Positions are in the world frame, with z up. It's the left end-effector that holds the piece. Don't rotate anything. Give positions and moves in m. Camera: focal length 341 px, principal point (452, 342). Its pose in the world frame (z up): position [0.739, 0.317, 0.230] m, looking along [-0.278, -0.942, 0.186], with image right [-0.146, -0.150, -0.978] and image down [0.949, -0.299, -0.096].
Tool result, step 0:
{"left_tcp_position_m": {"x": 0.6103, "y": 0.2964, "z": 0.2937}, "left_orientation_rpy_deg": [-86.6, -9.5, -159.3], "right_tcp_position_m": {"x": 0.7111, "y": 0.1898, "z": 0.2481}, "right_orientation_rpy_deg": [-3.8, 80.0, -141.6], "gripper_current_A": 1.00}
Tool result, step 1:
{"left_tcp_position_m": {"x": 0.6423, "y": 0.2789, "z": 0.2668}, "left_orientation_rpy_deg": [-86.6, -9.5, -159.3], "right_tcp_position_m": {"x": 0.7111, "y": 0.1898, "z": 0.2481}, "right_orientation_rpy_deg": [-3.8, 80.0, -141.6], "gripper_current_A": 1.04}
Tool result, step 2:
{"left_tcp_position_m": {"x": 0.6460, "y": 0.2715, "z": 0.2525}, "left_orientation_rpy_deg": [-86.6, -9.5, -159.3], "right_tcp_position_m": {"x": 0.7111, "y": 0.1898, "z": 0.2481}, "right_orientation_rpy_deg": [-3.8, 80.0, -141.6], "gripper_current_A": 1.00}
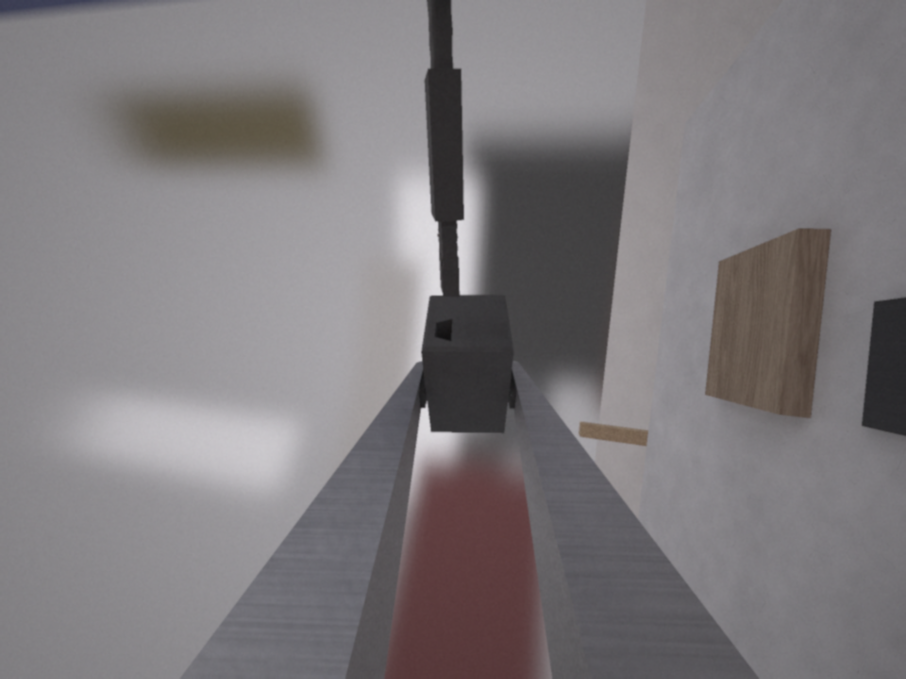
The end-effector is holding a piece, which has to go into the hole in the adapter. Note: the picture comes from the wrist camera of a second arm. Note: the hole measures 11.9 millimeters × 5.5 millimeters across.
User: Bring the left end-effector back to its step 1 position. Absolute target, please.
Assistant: {"x": 0.6423, "y": 0.2789, "z": 0.2668}
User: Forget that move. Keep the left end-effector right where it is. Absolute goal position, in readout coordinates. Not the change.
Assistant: {"x": 0.6460, "y": 0.2715, "z": 0.2525}
